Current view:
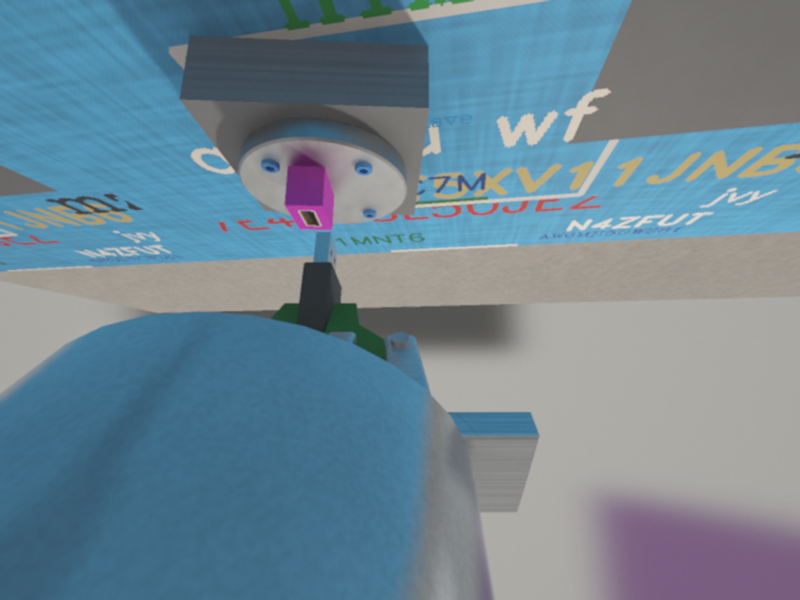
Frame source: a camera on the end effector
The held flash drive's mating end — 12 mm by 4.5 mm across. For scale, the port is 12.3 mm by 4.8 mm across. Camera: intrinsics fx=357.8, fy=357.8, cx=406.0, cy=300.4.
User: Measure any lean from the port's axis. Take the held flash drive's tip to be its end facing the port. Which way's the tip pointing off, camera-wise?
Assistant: Away from the camera.

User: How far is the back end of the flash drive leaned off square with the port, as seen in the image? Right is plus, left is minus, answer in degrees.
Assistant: -2°

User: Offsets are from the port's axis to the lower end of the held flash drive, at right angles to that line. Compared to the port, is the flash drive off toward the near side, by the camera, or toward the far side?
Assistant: Toward the near side, 12 mm.

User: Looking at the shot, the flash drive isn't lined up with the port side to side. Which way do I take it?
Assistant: Left
